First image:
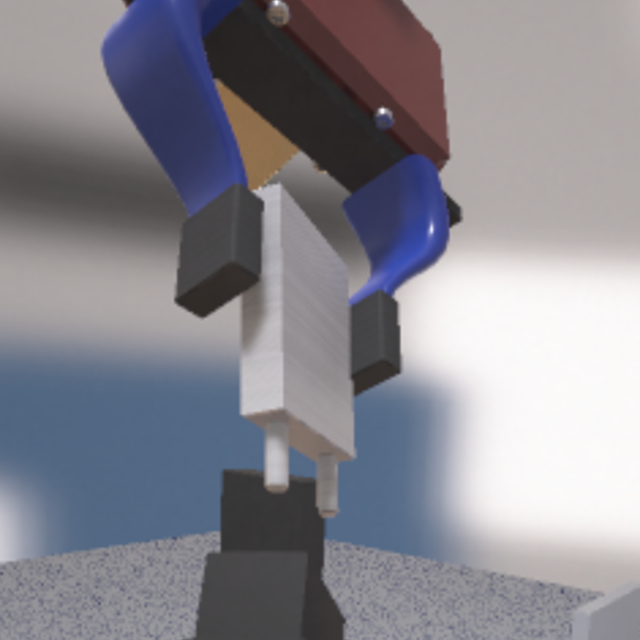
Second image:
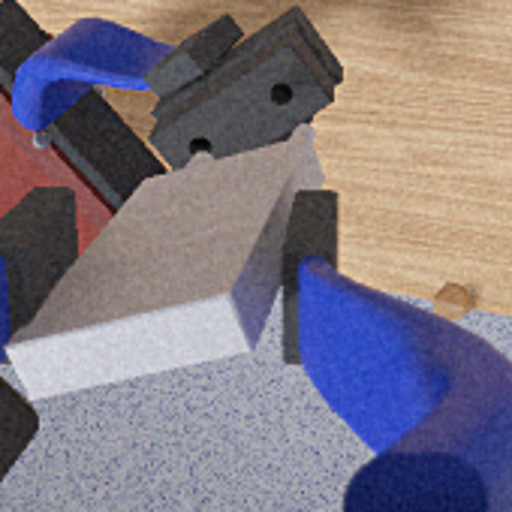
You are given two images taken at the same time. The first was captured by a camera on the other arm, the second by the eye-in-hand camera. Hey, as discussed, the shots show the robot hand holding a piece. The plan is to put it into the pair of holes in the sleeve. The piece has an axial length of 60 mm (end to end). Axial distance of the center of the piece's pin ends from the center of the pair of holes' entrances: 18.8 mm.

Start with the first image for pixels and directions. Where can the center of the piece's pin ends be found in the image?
[304, 503]

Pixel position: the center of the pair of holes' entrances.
[284, 588]

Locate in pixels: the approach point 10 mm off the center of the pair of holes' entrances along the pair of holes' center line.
[290, 536]

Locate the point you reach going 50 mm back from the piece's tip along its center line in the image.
[300, 273]

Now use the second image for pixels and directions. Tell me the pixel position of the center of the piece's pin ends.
[254, 146]

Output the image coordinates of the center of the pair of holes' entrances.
[240, 121]

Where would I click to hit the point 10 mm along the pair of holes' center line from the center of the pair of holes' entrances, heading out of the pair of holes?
[235, 139]

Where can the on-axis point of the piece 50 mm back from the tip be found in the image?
[155, 303]

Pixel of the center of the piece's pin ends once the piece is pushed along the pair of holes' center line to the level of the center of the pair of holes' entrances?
[262, 111]

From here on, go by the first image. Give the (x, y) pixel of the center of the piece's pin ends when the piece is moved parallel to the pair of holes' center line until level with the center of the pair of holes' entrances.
[295, 597]

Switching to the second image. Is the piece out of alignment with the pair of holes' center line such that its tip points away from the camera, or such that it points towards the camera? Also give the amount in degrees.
towards, 4°

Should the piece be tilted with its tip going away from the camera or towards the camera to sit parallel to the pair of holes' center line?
away

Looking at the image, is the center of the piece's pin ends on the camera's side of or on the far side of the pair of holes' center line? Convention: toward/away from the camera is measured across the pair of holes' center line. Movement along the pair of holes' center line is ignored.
camera's side

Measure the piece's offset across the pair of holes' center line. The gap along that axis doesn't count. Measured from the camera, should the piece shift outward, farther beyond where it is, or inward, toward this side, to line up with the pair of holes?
Outward

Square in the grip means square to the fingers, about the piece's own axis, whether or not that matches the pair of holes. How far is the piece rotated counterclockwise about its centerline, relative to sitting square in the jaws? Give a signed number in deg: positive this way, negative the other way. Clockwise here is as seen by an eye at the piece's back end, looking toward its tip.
20

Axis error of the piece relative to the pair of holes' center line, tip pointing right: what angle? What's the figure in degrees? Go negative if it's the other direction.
9

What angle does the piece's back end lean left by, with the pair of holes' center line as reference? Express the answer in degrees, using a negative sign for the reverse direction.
9

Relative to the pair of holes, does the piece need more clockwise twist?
No.

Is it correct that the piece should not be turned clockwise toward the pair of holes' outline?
Yes

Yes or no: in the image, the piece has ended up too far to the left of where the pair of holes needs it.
No

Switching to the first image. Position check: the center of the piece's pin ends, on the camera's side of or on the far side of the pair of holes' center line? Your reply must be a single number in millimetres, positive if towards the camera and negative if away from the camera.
-5

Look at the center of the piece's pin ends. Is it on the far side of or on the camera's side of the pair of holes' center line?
far side

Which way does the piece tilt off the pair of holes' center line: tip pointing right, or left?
right

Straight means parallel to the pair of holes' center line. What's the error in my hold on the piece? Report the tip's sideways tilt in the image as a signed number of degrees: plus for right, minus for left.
6°

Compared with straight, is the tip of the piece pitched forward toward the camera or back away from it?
The tip is pitched back away from the camera.

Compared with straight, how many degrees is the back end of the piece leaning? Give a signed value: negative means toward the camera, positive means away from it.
-8°
